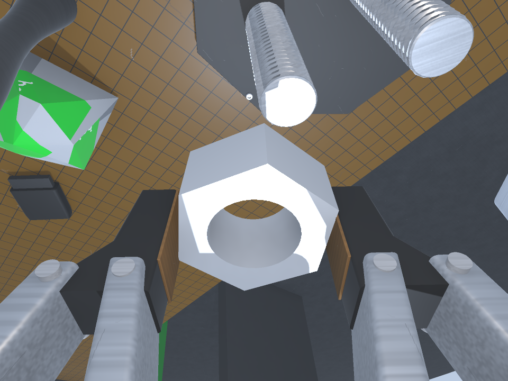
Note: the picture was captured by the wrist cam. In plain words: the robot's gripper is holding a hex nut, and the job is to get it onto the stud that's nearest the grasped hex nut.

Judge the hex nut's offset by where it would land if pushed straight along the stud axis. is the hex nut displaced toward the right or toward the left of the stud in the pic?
toward the left

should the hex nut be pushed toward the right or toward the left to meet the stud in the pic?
toward the right

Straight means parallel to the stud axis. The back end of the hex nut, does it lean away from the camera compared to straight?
No

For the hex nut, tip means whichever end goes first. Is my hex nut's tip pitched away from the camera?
Yes.

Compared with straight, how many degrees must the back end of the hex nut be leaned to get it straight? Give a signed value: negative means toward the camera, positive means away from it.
+9°

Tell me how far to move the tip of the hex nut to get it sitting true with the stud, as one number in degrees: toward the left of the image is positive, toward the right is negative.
2°

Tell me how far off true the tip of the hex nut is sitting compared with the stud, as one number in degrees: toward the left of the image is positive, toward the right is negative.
-2°
